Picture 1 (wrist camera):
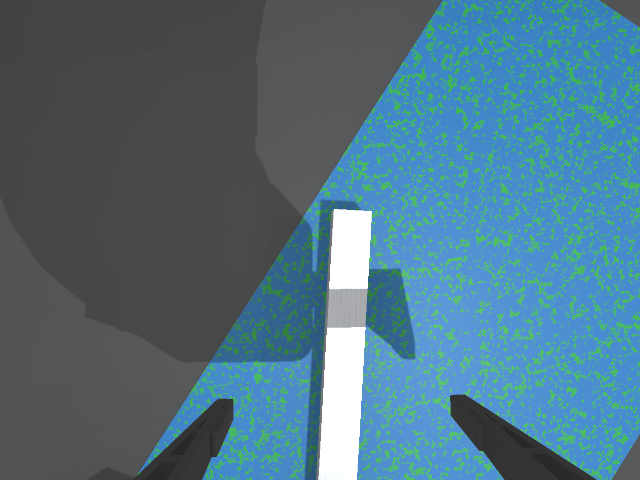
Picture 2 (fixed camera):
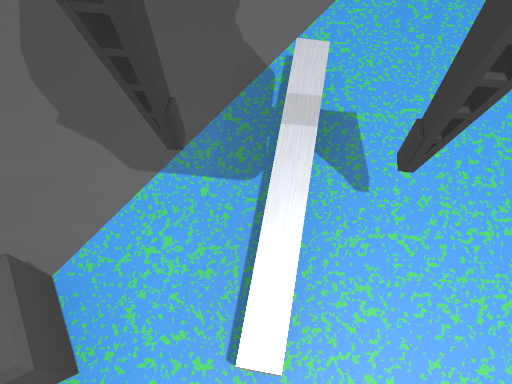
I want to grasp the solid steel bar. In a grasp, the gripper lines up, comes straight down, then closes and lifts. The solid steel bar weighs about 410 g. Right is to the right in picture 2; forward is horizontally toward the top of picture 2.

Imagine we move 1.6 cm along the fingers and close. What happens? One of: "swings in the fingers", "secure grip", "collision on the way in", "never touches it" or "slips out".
never touches it
